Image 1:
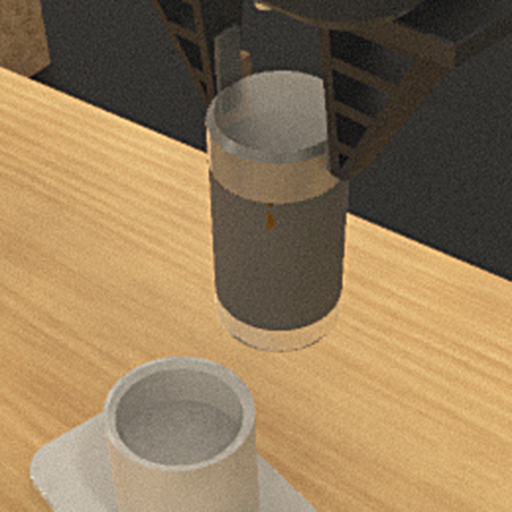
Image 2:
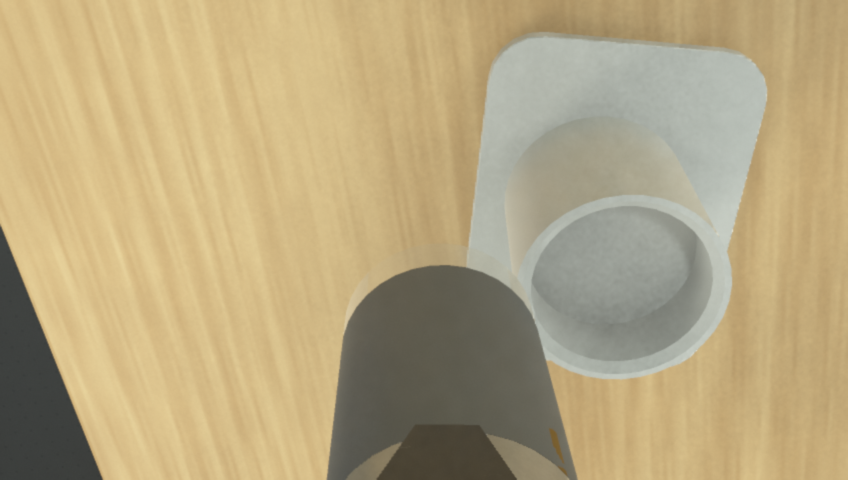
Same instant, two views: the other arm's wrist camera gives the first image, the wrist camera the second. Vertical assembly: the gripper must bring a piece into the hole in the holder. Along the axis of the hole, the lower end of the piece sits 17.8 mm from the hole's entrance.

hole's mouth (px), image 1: (177, 410)
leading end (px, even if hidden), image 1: (277, 309)
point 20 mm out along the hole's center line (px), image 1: (172, 364)
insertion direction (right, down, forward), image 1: [0.16, 0.75, 0.64]
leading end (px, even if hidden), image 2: (438, 324)
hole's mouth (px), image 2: (622, 292)
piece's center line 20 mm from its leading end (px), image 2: (442, 380)
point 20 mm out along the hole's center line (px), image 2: (639, 346)
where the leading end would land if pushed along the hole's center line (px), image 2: (439, 277)
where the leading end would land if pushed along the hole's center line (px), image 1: (278, 351)
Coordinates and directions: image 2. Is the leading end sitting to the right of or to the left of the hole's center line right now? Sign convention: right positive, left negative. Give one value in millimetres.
-37
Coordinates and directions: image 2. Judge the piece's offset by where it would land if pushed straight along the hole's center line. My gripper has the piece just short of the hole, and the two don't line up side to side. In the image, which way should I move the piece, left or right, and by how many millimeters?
Right, 37 mm
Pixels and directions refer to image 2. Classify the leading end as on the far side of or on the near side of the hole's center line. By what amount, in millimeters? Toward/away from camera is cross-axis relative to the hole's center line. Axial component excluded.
10 mm to the near side
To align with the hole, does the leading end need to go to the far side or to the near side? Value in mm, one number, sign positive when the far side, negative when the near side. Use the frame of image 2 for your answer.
10
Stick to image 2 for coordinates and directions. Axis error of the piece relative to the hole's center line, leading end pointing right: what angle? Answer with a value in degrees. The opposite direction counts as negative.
-3
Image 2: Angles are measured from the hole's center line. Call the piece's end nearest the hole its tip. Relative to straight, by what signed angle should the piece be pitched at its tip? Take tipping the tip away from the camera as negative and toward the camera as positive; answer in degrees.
+4°
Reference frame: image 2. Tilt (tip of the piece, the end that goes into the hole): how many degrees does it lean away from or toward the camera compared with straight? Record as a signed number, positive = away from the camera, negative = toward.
4°
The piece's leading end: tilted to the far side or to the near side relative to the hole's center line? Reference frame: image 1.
far side
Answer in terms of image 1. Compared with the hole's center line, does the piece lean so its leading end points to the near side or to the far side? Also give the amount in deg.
5° to the far side
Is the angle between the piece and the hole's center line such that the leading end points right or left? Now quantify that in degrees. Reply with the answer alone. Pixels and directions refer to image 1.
1° left
